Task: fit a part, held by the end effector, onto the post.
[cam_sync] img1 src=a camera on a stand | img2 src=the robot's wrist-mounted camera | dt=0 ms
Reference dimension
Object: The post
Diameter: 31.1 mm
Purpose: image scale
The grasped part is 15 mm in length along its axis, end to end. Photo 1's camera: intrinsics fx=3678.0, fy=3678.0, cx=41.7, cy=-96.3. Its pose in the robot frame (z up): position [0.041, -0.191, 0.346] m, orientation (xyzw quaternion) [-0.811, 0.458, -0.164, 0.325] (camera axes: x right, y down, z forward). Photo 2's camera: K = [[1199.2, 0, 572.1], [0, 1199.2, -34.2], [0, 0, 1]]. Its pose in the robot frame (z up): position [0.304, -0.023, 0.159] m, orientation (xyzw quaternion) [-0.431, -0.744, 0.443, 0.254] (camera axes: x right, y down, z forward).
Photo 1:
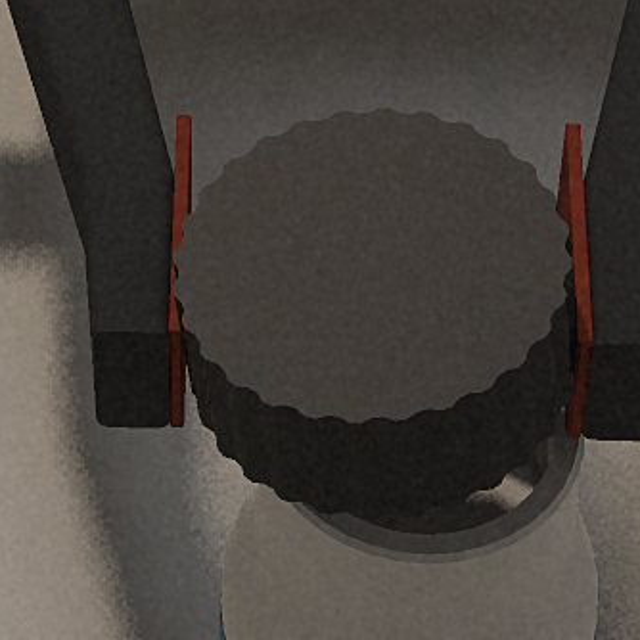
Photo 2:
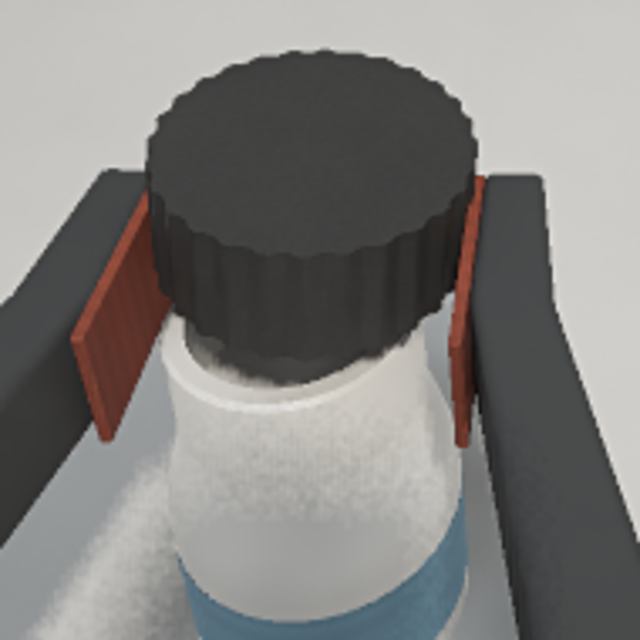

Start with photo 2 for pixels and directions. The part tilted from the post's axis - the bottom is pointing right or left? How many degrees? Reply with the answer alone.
left, 6°
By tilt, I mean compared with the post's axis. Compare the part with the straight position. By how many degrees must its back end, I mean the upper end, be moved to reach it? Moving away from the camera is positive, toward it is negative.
+3°
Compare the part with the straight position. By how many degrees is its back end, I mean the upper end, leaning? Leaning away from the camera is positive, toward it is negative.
-3°
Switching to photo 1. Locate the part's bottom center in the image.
[382, 357]
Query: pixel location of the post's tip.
[421, 420]
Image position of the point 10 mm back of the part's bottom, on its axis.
[374, 291]
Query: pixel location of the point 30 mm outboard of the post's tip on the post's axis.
[436, 228]
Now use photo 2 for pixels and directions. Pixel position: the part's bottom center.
[316, 239]
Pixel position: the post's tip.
[291, 306]
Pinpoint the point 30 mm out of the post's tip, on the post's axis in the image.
[259, 103]
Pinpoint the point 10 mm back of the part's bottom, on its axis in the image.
[316, 174]
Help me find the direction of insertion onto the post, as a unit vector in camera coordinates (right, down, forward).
[0.01, 0.88, 0.48]
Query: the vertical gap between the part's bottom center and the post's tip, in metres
0.0104 m
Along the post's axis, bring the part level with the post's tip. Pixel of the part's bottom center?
[325, 305]
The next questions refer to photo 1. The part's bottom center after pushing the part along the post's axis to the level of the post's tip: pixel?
[378, 421]
